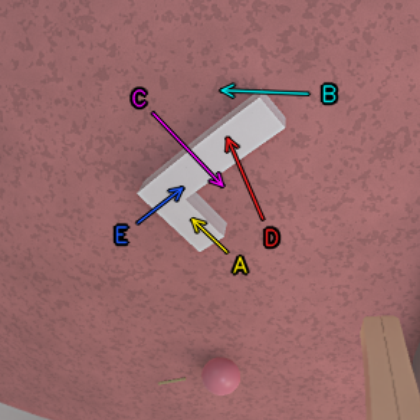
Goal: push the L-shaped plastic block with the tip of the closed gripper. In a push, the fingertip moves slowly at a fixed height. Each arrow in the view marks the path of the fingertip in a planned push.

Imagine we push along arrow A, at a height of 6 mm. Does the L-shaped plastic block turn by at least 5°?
Yes
